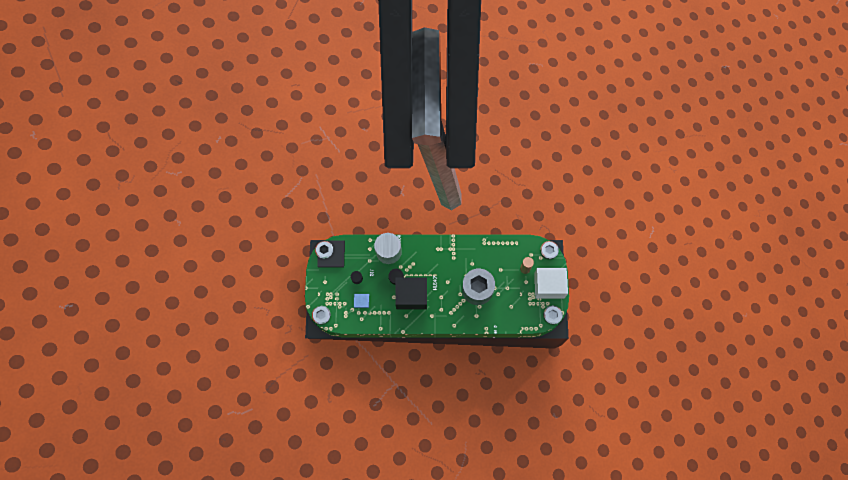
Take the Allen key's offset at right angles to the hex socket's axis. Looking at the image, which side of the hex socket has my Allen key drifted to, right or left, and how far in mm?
Left, 10.0 mm
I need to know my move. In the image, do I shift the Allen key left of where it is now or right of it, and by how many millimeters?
Right of it, 10.0 mm
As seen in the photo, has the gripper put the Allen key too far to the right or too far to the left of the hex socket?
It has put it too far to the left.
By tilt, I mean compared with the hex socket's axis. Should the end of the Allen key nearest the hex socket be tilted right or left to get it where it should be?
left
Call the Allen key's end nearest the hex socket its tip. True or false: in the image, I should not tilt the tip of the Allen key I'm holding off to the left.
False
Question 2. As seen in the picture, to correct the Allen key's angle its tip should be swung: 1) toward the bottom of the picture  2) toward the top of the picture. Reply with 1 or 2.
1
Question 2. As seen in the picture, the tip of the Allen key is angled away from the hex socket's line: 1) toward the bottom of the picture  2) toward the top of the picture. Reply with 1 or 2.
2
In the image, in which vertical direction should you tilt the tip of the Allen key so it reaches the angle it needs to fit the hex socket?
Down
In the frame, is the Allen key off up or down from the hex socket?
up
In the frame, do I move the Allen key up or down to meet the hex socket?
down
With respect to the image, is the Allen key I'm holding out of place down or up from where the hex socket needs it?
up
